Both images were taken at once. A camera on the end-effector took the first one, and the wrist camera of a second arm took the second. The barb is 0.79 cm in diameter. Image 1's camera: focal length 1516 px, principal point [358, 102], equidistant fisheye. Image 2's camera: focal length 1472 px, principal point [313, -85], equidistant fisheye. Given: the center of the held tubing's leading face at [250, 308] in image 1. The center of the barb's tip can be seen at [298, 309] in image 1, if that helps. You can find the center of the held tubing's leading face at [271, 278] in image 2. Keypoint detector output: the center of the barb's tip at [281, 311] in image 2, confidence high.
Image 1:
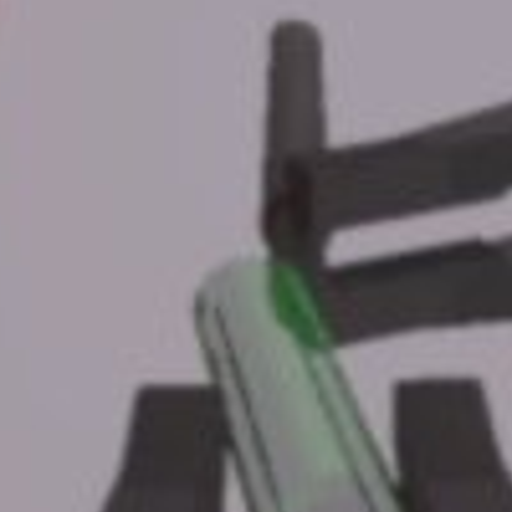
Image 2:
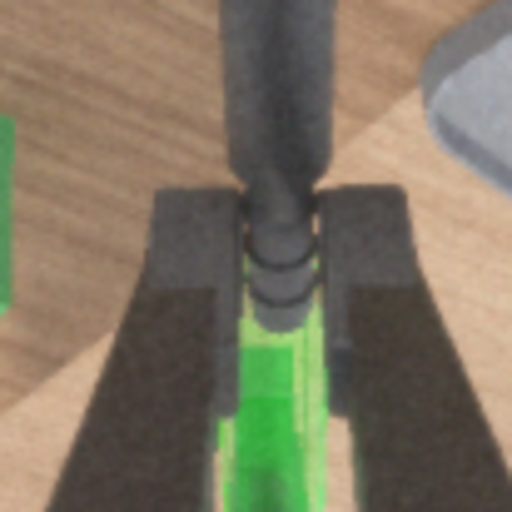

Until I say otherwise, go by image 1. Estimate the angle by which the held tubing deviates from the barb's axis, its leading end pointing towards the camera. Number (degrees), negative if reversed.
-1
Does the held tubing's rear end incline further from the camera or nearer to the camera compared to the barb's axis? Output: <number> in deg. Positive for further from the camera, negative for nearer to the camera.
-1
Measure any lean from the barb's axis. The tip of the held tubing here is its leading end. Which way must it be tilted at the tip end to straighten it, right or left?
right
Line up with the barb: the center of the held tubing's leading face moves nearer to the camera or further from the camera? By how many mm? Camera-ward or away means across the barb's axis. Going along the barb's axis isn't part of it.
0.8 mm further
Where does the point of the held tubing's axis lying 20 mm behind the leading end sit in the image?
[277, 382]
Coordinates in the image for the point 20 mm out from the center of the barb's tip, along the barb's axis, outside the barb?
[299, 387]
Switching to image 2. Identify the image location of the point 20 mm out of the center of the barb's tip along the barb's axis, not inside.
[283, 402]
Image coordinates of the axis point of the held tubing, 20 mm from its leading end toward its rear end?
[272, 391]
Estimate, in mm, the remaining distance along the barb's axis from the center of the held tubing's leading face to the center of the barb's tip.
1.6 mm
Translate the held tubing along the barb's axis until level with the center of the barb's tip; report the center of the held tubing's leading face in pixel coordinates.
[271, 270]
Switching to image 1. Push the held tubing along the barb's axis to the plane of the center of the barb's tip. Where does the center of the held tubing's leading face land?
[250, 302]
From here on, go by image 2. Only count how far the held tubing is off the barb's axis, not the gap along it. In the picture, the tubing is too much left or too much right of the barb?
Too much left
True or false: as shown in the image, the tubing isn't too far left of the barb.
False
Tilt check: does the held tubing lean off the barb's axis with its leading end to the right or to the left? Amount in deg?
1 degree right
